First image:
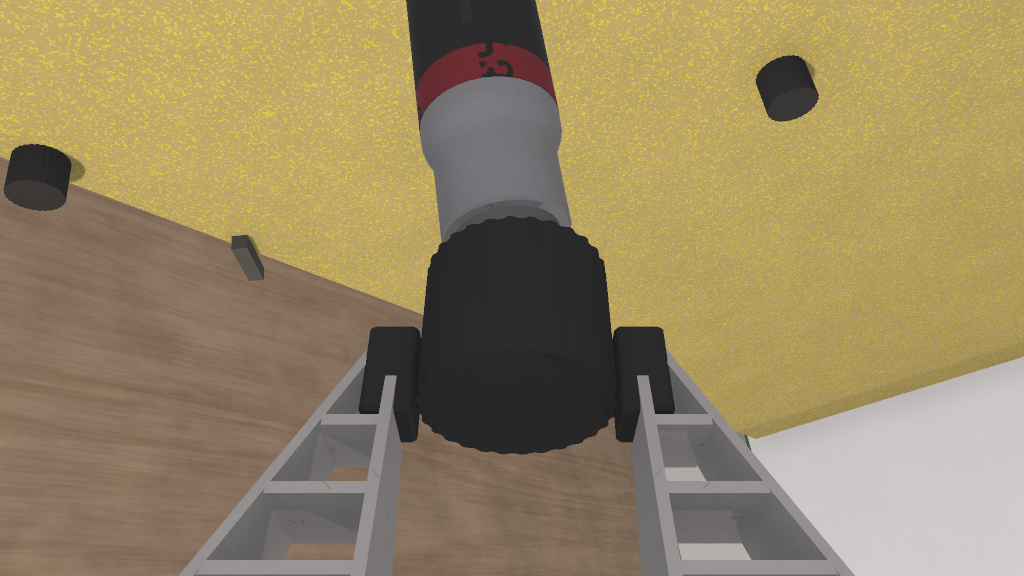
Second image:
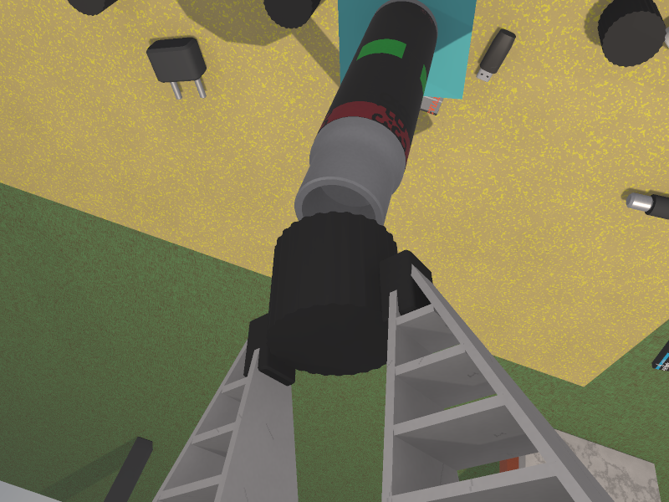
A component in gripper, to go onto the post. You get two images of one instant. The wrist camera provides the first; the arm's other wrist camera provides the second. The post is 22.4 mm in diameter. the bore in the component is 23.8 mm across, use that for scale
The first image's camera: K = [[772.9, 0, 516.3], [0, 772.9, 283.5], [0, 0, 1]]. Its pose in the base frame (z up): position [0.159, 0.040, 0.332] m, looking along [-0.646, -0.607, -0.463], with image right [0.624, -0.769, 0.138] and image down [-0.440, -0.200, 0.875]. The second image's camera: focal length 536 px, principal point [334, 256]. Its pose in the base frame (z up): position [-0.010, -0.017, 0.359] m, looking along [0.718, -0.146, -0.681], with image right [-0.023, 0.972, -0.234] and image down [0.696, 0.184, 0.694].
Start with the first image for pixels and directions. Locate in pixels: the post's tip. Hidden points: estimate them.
[507, 235]

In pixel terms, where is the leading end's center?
[516, 278]

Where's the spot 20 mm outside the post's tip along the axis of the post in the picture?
[523, 342]

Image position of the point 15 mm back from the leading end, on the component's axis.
[516, 356]

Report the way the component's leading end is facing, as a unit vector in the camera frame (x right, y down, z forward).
[0.00, -0.77, 0.64]

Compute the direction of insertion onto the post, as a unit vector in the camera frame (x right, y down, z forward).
[-0.14, -0.88, 0.46]

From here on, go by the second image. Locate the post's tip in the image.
[338, 215]

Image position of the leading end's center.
[336, 254]

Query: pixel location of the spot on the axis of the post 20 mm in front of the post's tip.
[317, 274]

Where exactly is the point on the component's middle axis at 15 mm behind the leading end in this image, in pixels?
[336, 308]

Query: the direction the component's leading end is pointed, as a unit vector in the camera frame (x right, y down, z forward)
[0.00, -0.77, 0.64]

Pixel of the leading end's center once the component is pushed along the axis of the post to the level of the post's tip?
[345, 225]

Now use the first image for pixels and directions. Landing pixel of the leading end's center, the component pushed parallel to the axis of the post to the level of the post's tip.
[508, 225]

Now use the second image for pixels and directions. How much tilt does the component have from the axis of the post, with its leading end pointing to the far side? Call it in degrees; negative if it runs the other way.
-1

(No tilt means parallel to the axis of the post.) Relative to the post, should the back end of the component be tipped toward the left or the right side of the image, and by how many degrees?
Toward the left side, 14 degrees

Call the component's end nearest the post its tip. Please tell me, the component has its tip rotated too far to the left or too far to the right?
Too far to the left.

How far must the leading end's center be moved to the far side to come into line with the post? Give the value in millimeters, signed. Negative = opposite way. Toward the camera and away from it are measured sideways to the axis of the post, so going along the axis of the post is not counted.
-2

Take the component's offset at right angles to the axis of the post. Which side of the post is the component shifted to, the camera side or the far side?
The far side, 2 mm.
